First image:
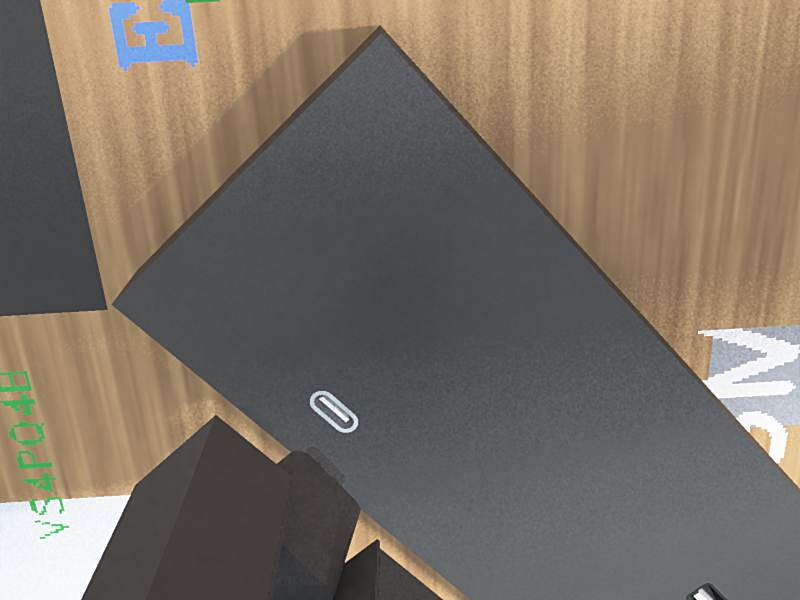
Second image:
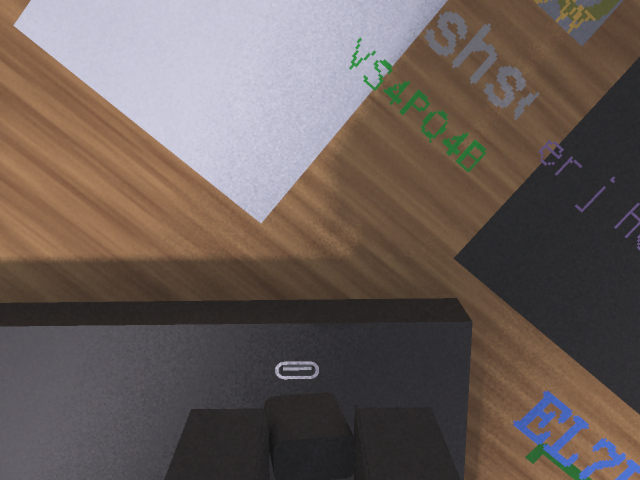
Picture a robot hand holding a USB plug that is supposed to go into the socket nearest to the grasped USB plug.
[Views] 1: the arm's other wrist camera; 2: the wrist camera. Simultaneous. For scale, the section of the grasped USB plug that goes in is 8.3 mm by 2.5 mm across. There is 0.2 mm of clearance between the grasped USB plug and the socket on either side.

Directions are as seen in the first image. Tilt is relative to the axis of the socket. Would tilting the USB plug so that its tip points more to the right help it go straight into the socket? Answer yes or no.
no

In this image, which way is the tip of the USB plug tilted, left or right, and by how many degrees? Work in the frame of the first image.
Right, 10 degrees

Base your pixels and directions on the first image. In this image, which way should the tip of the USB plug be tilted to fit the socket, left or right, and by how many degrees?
Left, 10 degrees

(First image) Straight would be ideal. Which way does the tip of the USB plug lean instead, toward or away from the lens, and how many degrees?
Away from the lens, 2°

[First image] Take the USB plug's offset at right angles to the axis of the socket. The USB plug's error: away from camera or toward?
Away from the camera.
